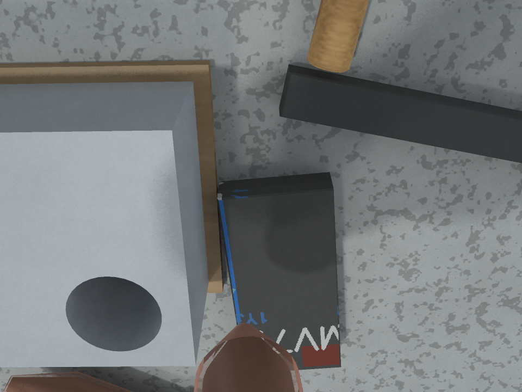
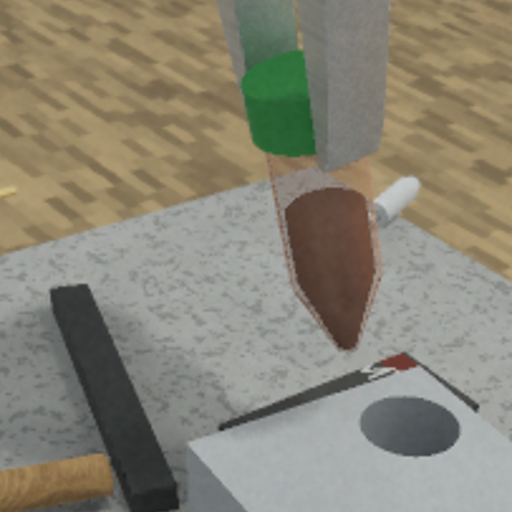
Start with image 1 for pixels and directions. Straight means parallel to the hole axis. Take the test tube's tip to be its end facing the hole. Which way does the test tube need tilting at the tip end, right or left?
Right

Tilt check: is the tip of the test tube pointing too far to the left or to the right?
left

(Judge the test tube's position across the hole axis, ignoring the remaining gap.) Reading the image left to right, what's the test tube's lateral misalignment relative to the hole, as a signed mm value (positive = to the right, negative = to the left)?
+39.6 mm

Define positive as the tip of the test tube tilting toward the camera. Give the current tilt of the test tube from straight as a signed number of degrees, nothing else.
-12
